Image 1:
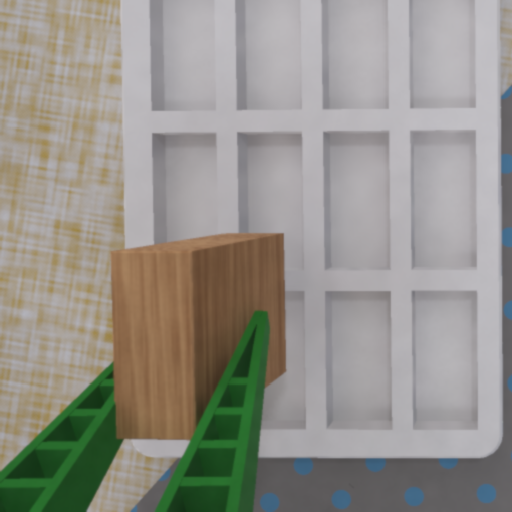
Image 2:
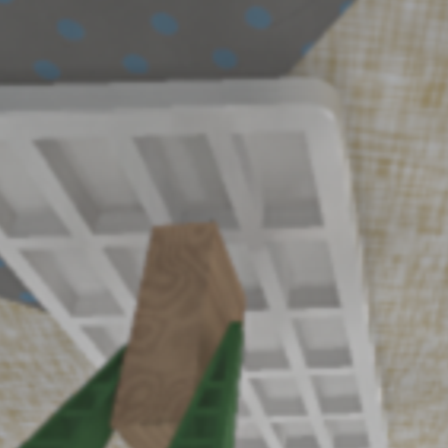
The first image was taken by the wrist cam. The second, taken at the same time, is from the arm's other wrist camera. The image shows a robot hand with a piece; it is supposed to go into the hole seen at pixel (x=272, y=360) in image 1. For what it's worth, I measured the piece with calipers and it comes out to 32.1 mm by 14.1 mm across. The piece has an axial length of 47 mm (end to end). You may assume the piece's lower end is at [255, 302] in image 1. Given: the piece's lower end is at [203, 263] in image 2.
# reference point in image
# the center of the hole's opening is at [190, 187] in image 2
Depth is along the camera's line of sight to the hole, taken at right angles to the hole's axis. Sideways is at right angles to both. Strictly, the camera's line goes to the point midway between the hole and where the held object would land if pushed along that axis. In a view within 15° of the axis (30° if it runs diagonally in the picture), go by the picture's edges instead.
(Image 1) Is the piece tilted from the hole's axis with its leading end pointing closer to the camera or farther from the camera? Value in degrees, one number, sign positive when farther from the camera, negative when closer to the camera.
-3
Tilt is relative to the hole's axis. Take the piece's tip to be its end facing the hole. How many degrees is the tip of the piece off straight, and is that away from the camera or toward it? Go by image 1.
3°, toward the camera
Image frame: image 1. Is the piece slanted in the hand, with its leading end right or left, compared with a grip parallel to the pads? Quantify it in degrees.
right, 5 degrees
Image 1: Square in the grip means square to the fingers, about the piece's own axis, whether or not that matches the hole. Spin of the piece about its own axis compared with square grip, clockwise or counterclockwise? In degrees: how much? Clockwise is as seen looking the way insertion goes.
0 degrees
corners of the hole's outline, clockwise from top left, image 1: [239, 291], [304, 291], [306, 429], [241, 429]
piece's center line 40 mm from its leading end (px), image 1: [173, 337]
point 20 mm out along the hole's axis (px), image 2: [174, 256]
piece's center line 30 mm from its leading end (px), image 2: [186, 376]
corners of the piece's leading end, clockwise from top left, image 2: [152, 224], [216, 220], [246, 297], [191, 301]
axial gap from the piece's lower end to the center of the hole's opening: 11 mm
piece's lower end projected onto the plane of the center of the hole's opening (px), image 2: [210, 228]
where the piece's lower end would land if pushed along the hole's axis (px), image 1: [270, 295]
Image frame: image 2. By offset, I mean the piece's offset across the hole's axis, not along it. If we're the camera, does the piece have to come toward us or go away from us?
toward us
